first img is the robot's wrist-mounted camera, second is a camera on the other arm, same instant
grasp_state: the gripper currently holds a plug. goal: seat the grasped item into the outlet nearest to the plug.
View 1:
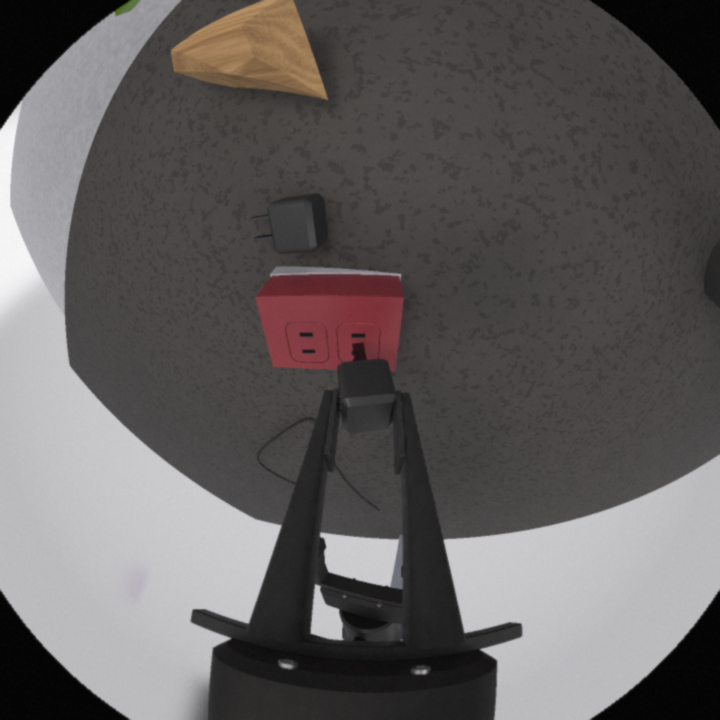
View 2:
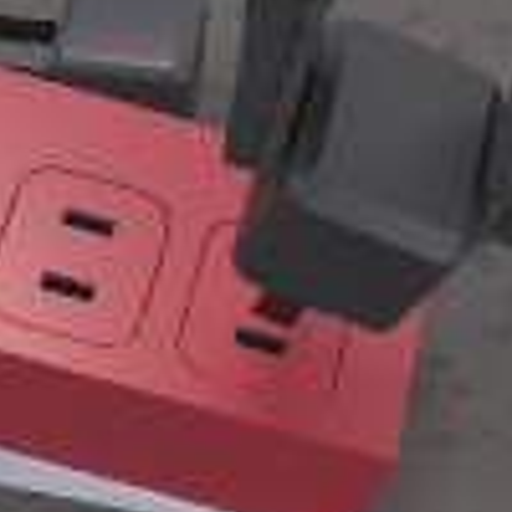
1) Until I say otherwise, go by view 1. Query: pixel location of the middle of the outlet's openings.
[358, 344]
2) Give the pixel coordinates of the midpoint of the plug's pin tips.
[357, 351]
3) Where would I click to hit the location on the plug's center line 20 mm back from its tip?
[362, 379]
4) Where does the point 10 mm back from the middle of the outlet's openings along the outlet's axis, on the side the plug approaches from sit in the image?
[357, 356]
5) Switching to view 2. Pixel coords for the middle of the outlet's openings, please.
[269, 308]
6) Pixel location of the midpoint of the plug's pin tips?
[279, 281]
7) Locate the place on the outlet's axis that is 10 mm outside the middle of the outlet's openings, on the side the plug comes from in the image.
[284, 269]
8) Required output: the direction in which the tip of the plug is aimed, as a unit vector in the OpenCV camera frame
[-0.29, 0.34, 0.89]
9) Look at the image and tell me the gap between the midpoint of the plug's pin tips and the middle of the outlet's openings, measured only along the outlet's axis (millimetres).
6.5
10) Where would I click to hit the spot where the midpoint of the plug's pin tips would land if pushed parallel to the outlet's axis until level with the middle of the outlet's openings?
[269, 306]
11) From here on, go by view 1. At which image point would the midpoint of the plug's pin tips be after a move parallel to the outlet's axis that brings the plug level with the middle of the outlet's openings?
[358, 344]
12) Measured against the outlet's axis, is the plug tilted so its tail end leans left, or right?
Right
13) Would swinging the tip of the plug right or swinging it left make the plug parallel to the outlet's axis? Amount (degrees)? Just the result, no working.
10 deg right
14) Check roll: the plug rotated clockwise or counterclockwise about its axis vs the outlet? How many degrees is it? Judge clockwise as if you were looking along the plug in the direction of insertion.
0 deg
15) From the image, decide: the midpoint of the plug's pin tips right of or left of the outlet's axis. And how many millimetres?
0.0 mm
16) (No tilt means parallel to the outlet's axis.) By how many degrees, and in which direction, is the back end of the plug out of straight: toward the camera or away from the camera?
6°, away from the camera
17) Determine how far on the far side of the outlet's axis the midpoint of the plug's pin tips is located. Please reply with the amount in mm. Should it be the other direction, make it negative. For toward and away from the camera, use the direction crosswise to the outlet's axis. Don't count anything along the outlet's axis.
-0.3
